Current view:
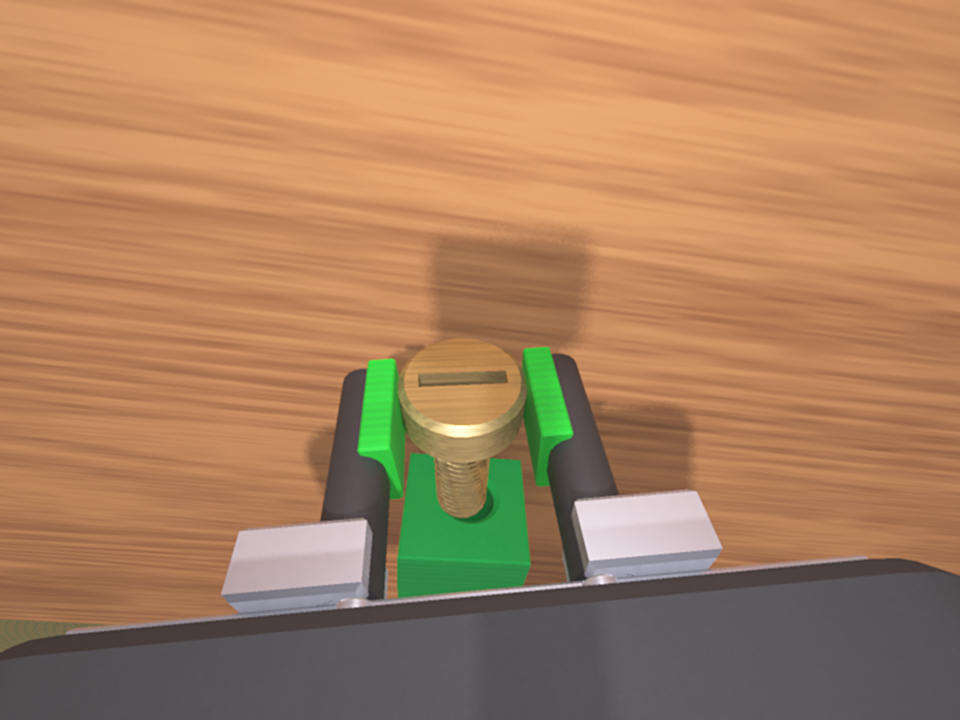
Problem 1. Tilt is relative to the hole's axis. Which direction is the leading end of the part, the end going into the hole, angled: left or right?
right
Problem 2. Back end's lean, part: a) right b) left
b
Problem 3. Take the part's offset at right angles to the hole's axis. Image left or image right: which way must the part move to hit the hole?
Image right
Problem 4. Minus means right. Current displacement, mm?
2.9 mm
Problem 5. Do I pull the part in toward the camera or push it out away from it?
Push it out away from the camera, 9.4 mm.
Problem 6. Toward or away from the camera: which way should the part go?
Away from the camera
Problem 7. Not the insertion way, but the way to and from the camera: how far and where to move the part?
9.4 mm farther from the camera
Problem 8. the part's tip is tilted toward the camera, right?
no
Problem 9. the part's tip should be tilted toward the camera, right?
yes
